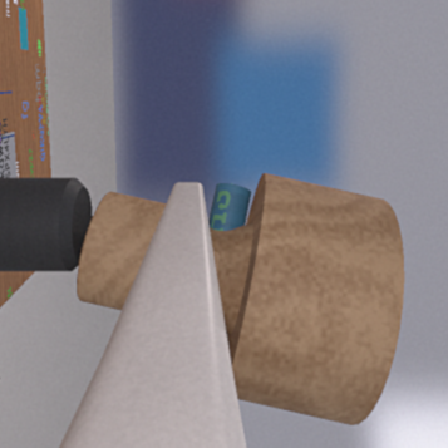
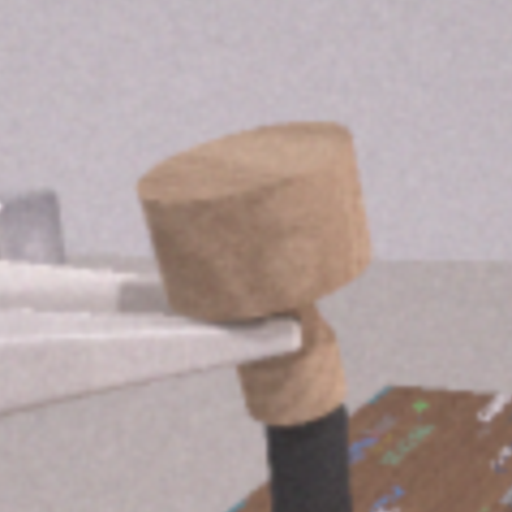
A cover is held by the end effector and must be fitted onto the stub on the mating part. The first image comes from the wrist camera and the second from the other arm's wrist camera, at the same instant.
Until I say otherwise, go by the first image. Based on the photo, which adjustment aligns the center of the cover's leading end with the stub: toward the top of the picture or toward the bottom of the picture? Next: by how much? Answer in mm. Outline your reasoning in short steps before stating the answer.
Leading end at (96, 244), stub at (82, 223)
Gap along the axis ≈ 2.7 mm
Pushed straight on, it lands at (84, 244)
Its miss has a component of 21.0 px toward the bottom of the picture
Scale that way ≈ 4.65 px/mm
Offset = 21.0 / 4.65 = 4.5 mm
Answer: Up, 4.5 mm
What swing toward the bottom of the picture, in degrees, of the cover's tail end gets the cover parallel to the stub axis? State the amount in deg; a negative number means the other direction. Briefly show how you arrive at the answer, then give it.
Leading end at (96, 244)
50 mm back along its center line: (319, 294)
If it were straight, that would be at (323, 244)
The difference has a component of 50.3 px toward the bottom of the picture
At about 4.7 px/mm, that's 50.3 / 4.7 = 10.7 mm
Its tail end leans asin(10.7 / 50) = 12° that way, so its leading end points toward the top of the picture
Answer: -12
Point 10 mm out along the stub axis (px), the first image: (128, 223)
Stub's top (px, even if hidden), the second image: (304, 403)
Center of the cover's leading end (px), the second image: (296, 399)
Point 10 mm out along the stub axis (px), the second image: (302, 363)
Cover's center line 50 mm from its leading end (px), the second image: (250, 198)
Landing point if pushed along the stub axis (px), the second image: (297, 410)
